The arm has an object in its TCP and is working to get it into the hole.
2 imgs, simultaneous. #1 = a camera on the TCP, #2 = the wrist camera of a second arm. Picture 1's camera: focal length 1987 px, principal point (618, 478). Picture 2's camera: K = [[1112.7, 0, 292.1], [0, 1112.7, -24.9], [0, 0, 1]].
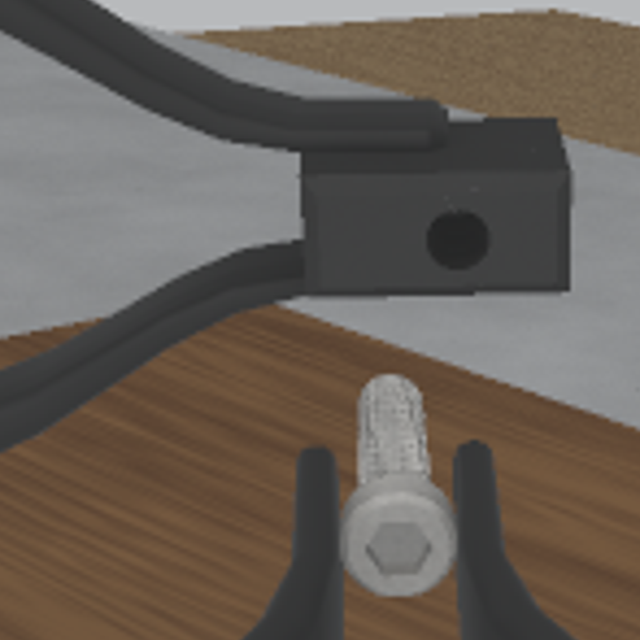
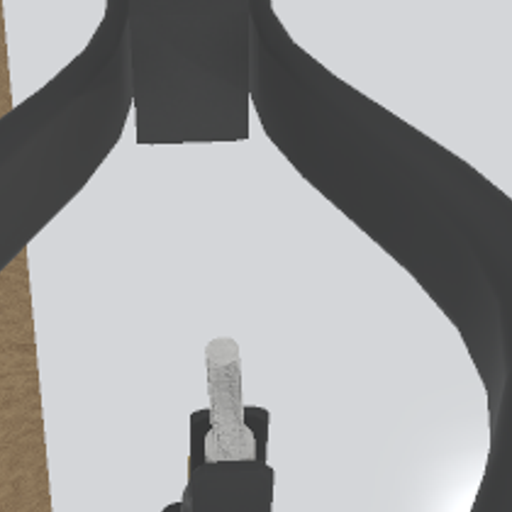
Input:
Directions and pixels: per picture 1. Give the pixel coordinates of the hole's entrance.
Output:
(458, 240)
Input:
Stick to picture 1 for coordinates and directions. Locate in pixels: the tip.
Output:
(390, 402)
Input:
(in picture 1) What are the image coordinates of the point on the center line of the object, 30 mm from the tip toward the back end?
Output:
(399, 546)
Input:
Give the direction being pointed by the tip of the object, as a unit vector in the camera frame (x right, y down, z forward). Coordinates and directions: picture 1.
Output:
[-0.13, -0.41, 0.90]
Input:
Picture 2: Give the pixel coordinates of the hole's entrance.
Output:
(191, 73)
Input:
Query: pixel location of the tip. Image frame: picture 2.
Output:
(222, 350)
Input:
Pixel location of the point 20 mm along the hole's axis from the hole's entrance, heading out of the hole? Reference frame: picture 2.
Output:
(193, 171)
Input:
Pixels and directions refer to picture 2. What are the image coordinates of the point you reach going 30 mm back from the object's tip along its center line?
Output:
(230, 455)
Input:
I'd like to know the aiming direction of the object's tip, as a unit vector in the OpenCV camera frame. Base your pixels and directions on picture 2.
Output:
[-0.02, -0.84, -0.54]
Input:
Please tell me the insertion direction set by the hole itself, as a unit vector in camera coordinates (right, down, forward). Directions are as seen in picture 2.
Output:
[0.03, -0.85, -0.53]
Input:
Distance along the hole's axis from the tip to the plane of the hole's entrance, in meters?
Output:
0.0535 m
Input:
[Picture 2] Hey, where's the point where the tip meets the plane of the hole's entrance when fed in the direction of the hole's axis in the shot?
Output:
(219, 107)
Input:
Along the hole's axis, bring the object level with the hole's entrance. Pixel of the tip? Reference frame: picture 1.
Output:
(384, 209)
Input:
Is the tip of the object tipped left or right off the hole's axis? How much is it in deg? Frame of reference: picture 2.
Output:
Left, 3 degrees
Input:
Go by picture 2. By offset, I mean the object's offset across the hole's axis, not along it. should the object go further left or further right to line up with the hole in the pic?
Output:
further left
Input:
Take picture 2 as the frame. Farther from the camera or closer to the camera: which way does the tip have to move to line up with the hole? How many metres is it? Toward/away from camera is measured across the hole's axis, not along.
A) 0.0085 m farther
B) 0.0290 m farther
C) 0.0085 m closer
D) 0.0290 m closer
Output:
A
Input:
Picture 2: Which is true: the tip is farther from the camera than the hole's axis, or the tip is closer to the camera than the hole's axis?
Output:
Closer
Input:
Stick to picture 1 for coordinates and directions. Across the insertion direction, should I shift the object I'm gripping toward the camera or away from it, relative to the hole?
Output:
I should shift it away from the camera.
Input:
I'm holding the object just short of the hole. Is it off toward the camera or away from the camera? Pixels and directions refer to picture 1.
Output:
It's off toward the camera.
